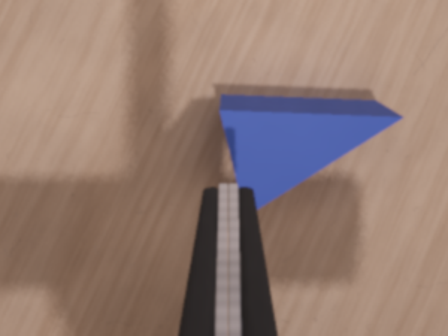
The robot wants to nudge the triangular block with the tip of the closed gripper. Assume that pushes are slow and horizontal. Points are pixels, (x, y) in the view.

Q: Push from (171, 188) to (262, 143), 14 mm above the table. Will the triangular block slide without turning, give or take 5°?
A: Yes.
